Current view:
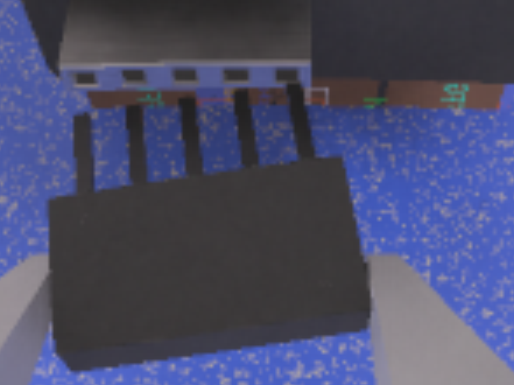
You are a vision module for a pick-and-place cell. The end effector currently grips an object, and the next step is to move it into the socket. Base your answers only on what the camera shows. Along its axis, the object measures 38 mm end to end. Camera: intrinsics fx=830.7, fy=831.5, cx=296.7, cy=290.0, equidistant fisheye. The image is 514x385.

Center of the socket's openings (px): [184, 77]
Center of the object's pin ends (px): [187, 101]
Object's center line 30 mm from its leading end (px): [208, 287]
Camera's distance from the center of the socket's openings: 13.0 cm
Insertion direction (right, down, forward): [0.00, -0.93, 0.36]
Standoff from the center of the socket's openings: 5.7 mm
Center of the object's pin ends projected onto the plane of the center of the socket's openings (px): [189, 70]
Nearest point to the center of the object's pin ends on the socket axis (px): [181, 107]
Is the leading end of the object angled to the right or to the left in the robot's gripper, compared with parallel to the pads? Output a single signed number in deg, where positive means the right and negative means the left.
-9
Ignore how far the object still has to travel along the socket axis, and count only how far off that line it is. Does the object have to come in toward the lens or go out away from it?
out
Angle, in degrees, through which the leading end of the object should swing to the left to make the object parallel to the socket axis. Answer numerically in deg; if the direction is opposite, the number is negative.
-9
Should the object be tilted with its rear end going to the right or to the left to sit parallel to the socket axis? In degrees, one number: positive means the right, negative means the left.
-9
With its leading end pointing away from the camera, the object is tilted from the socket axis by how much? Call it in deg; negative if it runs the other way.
1
